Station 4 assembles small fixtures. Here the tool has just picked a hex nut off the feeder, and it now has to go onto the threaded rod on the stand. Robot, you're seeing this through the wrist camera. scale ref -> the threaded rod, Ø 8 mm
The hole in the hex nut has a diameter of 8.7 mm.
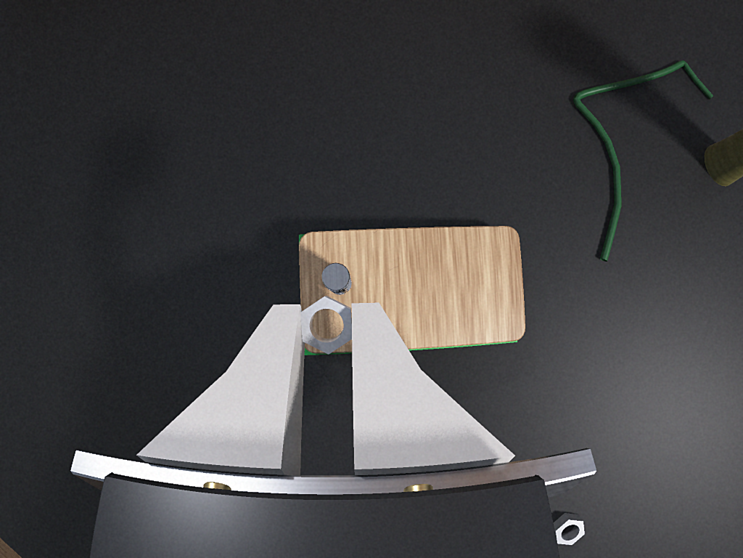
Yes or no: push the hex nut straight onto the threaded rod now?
No. Tilt the hex nut's tail end 4.0° up in the image, pivoting on its leading end. Shift the hex nut 1.9 mm right and 12.6 mm up in the image. Then push it straight on.

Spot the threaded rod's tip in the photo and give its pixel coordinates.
(335, 276)

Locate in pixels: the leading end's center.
(328, 322)

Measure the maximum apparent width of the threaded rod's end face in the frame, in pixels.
28 px

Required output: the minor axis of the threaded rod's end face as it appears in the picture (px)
28 px

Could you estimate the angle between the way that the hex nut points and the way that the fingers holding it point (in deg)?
45.9°

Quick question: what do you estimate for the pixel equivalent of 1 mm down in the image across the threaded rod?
3.7

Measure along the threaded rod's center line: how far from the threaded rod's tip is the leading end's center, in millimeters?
Can't tell exactly when looking along the axis: probably 0 to 8 mm. A look from the side would settle it.

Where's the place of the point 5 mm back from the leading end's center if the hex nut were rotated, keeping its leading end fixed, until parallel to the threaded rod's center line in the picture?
(326, 323)

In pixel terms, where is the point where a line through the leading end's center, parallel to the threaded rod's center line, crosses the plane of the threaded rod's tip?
(328, 322)
